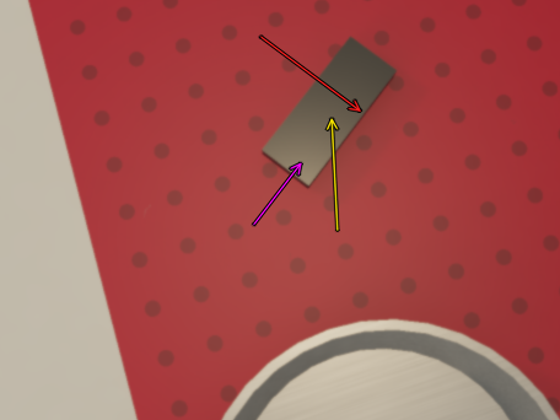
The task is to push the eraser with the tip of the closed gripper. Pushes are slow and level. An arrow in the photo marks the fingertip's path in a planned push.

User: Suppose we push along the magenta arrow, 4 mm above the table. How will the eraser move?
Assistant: It slides along with almost no turn.
